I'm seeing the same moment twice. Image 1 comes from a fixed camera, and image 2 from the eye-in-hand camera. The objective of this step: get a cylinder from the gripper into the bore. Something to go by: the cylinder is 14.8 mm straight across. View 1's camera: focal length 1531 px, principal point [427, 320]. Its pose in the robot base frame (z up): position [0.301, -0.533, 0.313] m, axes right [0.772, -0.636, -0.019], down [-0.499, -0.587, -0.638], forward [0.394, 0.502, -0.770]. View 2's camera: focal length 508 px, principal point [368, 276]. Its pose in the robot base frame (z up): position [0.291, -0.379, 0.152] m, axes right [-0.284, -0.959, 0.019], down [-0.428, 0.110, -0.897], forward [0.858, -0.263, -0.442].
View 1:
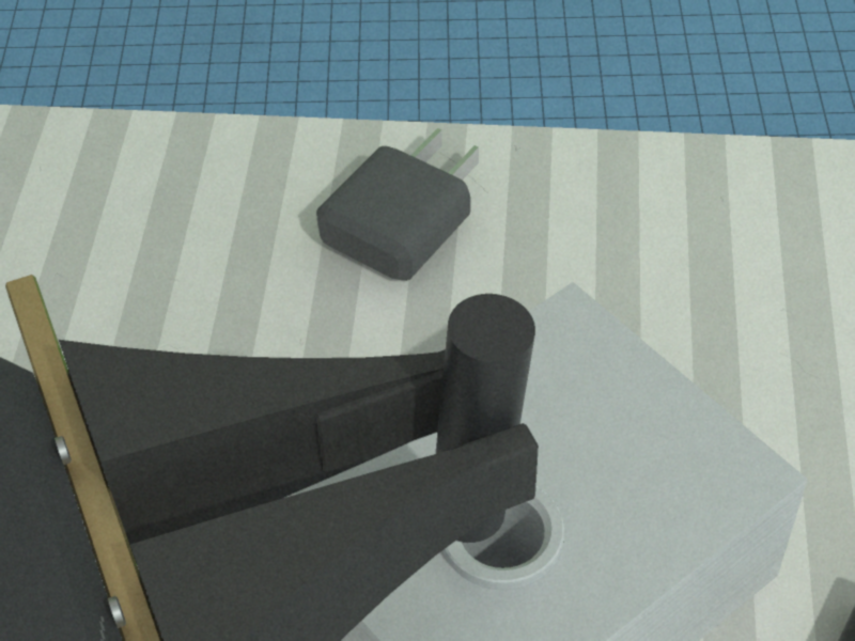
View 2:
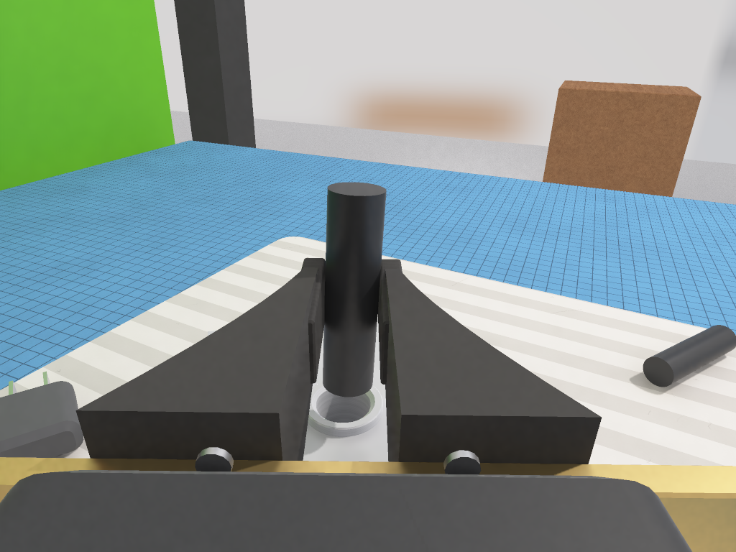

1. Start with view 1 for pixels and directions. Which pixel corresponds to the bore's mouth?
[502, 527]

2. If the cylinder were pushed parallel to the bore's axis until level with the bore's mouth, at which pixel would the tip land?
[467, 548]

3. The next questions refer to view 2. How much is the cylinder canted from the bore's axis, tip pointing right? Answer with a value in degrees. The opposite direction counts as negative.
-2

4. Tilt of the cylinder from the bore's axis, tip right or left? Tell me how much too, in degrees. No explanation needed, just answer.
2° left

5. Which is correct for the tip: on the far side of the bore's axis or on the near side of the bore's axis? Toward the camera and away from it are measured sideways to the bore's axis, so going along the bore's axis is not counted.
Near side

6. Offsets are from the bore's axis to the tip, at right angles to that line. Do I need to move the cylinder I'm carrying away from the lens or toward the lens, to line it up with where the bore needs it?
I need to move it away from the lens.

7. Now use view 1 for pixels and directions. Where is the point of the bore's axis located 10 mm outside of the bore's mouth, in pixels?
[503, 500]

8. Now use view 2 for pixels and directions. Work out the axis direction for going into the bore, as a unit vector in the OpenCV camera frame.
[-0.02, 0.90, 0.44]

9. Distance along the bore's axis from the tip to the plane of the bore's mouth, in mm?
14.2 mm

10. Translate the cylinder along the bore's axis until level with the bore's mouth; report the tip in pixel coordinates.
[347, 419]

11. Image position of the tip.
[347, 381]

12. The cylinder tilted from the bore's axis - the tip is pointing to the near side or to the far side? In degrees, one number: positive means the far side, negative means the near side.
-3

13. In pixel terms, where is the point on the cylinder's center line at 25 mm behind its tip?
[351, 305]

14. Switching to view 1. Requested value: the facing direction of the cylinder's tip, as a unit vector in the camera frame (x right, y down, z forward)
[-0.05, 0.63, 0.78]

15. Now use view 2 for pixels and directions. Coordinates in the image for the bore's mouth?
[343, 400]

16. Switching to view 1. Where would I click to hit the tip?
[467, 510]

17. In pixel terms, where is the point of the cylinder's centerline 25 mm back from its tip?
[477, 437]
